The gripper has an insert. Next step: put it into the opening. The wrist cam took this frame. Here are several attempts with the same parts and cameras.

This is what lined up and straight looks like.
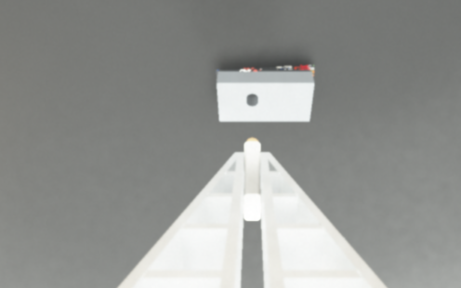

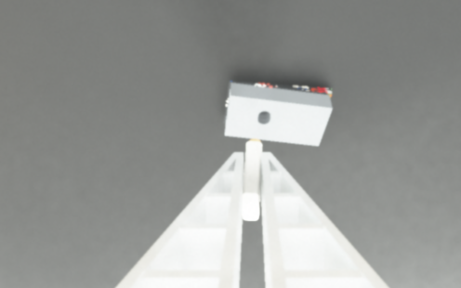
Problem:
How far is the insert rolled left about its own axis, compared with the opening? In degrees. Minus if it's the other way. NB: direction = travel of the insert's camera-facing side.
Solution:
8.7
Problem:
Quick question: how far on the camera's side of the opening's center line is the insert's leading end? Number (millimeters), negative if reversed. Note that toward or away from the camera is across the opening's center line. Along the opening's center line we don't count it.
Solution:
-2
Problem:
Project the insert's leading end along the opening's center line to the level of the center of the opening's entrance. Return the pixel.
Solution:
(254, 120)
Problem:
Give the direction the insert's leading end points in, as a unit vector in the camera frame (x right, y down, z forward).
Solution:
[0.05, -0.69, 0.73]
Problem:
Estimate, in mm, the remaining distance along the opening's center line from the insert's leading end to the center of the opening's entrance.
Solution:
14 mm

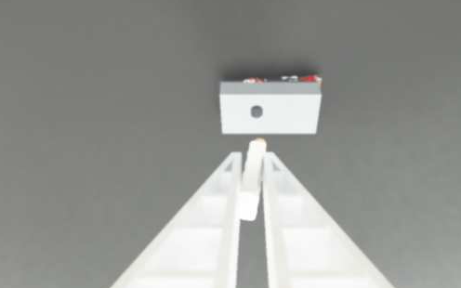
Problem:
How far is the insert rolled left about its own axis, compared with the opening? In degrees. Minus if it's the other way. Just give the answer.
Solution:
-0.7
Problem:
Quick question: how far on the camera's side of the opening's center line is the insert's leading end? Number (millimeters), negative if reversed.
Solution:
-1
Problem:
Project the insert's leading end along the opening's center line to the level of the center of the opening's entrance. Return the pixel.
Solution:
(259, 112)
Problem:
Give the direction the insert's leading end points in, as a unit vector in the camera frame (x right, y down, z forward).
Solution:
[0.15, -0.67, 0.72]
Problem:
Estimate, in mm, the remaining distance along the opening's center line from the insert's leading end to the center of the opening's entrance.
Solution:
20 mm

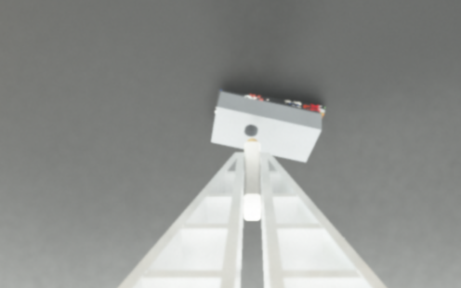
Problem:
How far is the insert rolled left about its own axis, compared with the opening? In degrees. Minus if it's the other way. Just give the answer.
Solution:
11.1
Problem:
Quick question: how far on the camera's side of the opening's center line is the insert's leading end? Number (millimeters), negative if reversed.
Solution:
0
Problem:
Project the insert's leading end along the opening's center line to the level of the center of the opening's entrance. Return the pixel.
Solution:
(254, 130)
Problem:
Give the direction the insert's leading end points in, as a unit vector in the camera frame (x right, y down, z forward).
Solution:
[0.00, -0.69, 0.72]
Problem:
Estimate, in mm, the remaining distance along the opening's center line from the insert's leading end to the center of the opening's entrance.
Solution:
7 mm

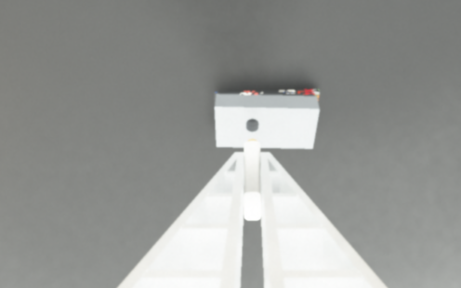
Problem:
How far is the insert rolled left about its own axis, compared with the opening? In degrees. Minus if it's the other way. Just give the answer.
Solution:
2.5
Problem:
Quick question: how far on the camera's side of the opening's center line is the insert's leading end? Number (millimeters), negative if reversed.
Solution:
0
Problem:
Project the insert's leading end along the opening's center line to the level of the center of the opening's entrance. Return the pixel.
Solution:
(252, 126)
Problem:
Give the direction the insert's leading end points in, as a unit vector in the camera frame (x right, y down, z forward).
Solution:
[0.00, -0.67, 0.74]
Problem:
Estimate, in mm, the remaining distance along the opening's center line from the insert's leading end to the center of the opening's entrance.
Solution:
12 mm
